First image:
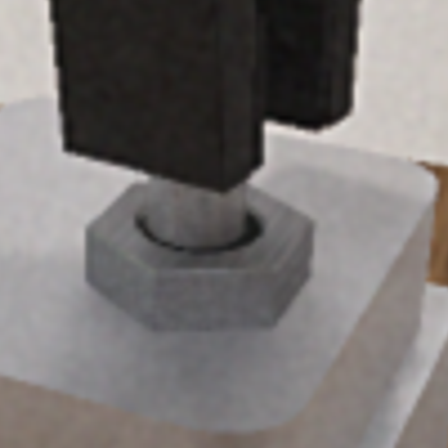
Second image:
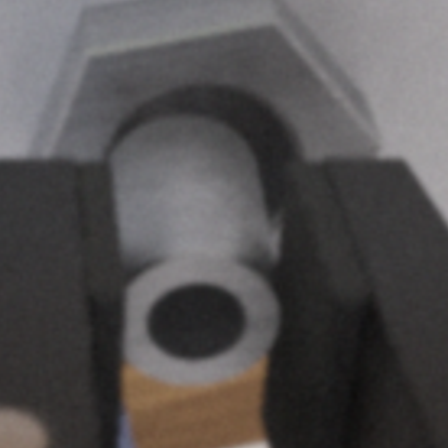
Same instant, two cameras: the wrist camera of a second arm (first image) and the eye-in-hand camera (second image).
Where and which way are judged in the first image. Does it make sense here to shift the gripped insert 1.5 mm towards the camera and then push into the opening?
No. That move goes the wrong way. Swing the gripped insert's tail end 2 degrees left and 2 degrees away from the camera, pivoting on its leading end. Move the gripped insert 1.5 mm away from the camera. Then slide it straight in.
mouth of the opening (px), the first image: [200, 221]
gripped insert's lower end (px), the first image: [194, 223]
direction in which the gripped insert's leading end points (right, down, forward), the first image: [-0.02, 0.88, 0.47]
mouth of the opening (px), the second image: [202, 176]
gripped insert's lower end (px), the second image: [180, 181]
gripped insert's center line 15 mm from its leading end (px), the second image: [194, 302]
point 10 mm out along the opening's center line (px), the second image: [214, 247]
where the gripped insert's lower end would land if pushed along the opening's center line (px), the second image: [180, 178]
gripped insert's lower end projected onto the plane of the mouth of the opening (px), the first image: [194, 227]

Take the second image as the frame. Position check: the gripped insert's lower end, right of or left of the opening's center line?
left

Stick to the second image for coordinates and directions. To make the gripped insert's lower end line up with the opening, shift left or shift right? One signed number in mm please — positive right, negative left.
1.7

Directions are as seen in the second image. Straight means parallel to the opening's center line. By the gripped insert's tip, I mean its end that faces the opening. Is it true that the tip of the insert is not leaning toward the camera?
No
